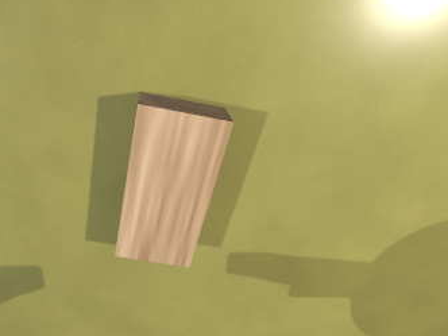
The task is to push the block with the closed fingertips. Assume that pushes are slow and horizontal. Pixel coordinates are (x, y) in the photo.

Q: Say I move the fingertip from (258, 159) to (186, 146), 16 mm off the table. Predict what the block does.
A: It slides, and turns counterclockwise by about 35° (seen from above).
